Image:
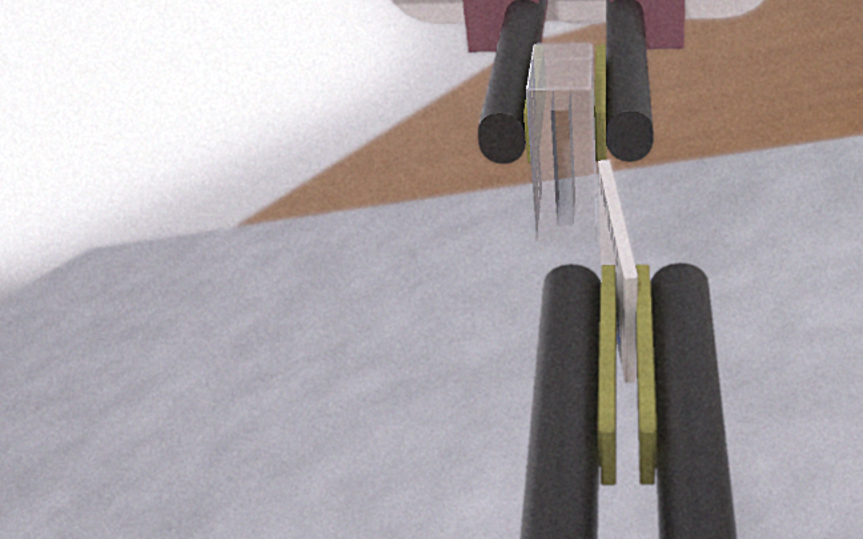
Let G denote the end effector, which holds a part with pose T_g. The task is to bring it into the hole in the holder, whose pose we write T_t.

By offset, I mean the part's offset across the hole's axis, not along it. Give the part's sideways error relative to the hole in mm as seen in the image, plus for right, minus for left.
+8 mm
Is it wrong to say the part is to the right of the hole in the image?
No
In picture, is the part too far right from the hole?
Yes
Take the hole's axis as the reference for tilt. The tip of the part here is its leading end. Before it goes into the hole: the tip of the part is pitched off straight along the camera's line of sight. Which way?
Toward the lens
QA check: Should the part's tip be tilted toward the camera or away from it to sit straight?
The tip should be tilted 7° away from the camera.
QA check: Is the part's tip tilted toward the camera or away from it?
The tip is tilted 7° toward the camera.
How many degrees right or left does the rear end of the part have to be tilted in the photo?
8° left.
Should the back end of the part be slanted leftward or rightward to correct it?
It should be slanted leftward.
